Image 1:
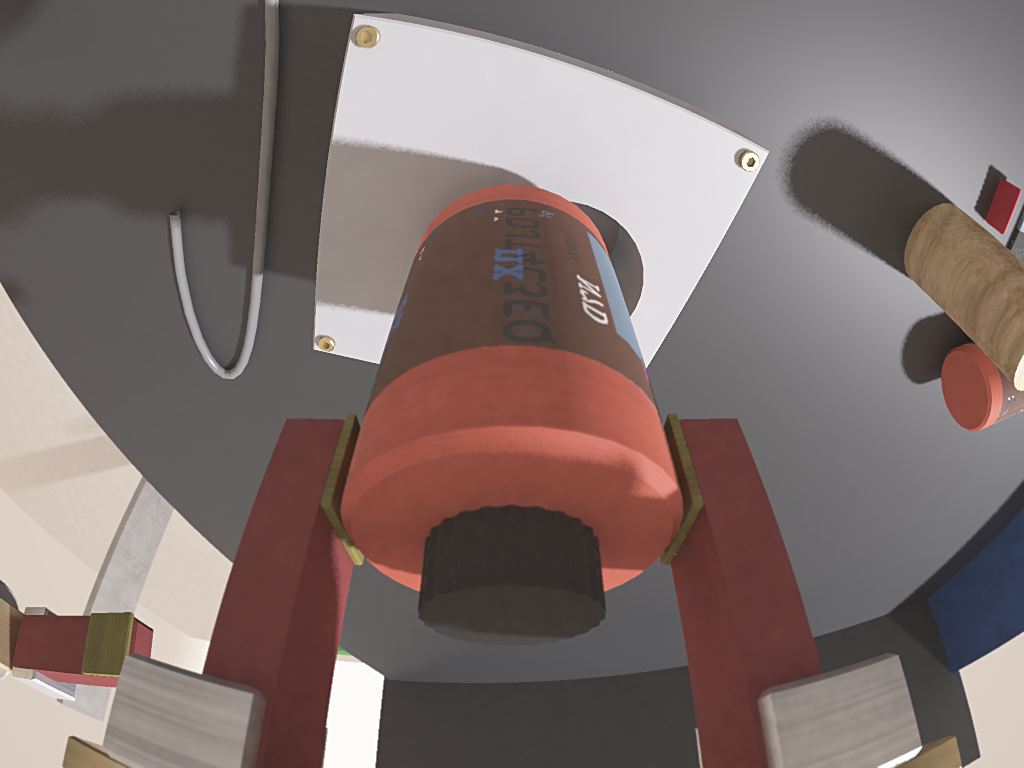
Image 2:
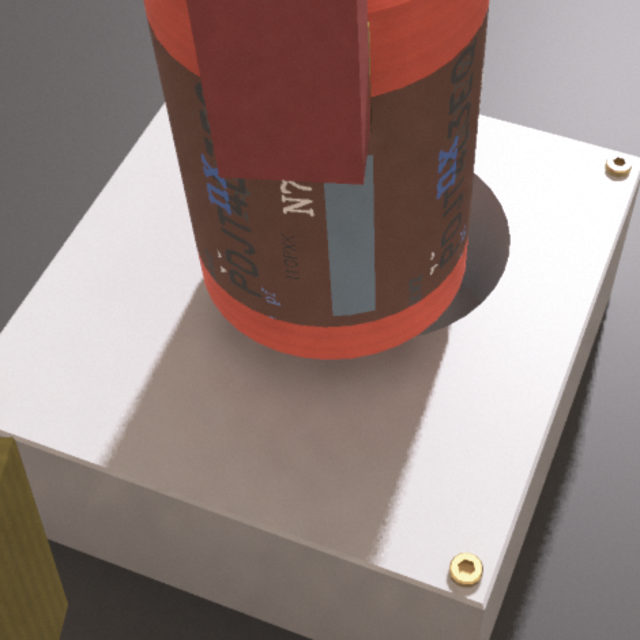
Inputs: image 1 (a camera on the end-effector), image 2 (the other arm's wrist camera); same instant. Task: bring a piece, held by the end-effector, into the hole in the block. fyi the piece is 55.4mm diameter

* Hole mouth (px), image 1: [554, 285]
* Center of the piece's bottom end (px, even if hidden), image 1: [511, 272]
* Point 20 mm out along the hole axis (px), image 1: [559, 322]
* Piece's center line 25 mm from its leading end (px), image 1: [511, 323]
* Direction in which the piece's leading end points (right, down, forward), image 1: [0.00, -0.68, 0.73]
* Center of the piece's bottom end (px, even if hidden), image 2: [334, 256]
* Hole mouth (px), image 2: [382, 235]
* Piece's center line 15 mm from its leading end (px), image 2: [331, 208]
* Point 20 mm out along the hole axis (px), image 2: [381, 172]
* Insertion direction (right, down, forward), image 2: [0.00, 0.56, 0.83]
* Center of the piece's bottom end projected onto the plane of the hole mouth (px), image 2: [335, 279]
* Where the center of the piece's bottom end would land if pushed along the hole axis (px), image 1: [511, 259]
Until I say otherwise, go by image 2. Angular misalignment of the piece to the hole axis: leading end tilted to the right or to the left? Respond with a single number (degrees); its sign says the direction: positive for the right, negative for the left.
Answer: 0
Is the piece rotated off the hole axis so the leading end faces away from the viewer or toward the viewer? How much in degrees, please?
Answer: 0 deg
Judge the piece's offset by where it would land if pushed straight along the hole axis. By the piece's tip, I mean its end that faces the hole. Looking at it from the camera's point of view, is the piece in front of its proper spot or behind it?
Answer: front
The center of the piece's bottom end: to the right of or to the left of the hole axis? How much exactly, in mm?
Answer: 10.5 mm left
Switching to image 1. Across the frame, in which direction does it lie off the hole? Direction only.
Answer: left
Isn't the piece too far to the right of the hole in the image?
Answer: No
